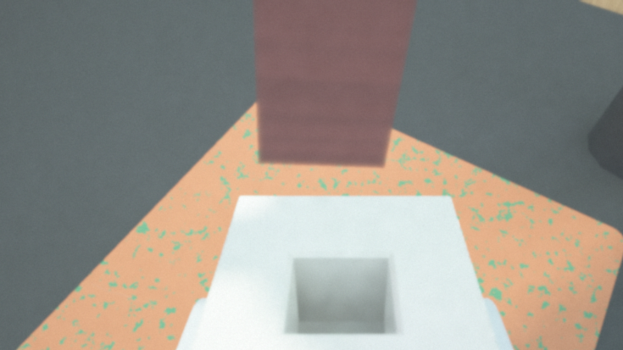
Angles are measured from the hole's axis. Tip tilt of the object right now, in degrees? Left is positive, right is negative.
+5°
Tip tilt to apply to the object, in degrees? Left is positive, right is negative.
-5°
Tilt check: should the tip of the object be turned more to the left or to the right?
right
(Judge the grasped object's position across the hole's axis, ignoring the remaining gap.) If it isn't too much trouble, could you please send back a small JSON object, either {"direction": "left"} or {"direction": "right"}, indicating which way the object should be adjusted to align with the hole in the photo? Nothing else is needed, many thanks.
{"direction": "right"}
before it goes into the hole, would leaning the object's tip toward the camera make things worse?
no
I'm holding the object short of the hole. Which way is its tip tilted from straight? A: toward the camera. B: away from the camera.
B
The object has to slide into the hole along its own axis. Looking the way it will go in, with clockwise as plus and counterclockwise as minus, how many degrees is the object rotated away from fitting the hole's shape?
-4°
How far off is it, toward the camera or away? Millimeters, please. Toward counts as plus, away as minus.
-1.8 mm
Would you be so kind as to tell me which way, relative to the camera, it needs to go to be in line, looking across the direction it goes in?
Toward the camera
